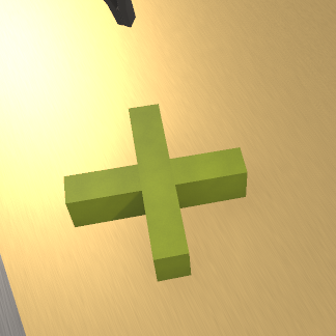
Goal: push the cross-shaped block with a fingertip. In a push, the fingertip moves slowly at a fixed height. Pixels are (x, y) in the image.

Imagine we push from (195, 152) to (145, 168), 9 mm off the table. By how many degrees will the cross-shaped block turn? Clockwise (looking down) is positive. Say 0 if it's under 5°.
-22
